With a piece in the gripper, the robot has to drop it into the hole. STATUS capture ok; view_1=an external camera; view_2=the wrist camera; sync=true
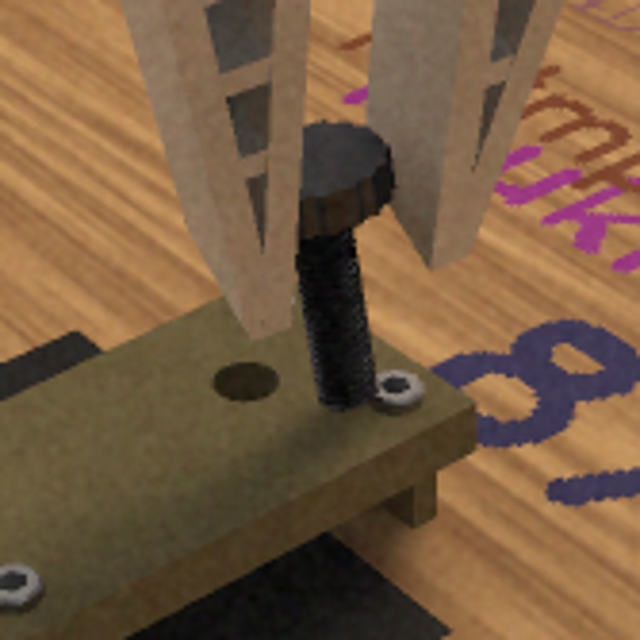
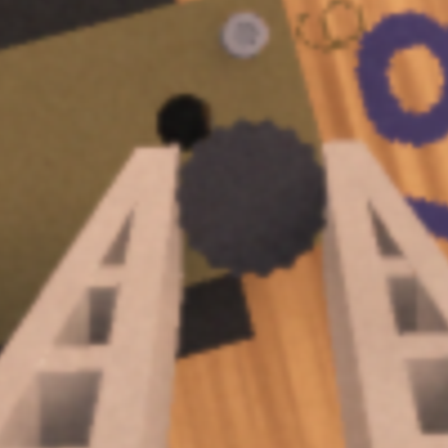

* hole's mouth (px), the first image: [245, 381]
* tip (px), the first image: [348, 395]
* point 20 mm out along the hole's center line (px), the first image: [237, 207]
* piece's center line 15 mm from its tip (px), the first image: [326, 259]
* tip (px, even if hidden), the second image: [247, 205]
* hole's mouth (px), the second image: [185, 123]
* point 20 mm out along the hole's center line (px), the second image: [197, 123]
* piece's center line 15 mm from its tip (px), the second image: [250, 201]
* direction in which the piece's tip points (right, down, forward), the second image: [-0.07, 0.25, 0.97]
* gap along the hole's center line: 2.2 mm
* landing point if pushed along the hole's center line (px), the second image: [245, 204]
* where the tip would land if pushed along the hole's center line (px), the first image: [348, 413]

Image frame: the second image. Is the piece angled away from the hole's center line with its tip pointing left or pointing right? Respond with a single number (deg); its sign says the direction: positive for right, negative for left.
+5

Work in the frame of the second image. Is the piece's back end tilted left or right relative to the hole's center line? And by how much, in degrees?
5° left

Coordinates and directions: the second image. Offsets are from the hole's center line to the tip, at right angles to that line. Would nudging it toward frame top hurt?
No

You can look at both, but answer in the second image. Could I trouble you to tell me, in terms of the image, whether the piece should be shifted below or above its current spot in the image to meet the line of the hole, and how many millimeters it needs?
Above, 9.0 mm

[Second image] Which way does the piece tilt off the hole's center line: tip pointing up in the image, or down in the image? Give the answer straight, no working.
down

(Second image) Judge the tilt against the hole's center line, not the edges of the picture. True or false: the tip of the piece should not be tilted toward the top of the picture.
False

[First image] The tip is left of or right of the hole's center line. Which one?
right

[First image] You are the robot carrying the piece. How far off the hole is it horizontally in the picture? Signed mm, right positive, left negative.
+9.7 mm
